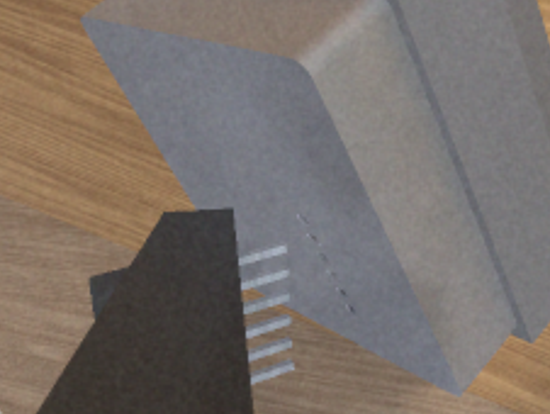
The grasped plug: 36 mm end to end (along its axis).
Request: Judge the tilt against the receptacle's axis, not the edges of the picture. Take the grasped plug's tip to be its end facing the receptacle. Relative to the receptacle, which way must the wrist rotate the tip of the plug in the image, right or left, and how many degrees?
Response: Left, 26 degrees
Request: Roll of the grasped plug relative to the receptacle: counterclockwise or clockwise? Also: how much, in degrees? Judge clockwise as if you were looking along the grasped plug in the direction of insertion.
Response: 0°
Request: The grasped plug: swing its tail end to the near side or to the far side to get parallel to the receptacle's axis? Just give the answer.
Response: Far side
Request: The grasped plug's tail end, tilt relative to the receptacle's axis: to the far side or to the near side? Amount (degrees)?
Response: Near side, 8°
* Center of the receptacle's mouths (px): (328, 266)
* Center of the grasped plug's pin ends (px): (288, 307)
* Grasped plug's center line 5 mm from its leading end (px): (264, 314)
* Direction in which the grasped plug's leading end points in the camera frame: [0.89, -0.20, 0.41]
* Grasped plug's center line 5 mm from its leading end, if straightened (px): (270, 325)
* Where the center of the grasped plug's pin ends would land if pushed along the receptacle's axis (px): (327, 266)
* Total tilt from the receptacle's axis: 27°
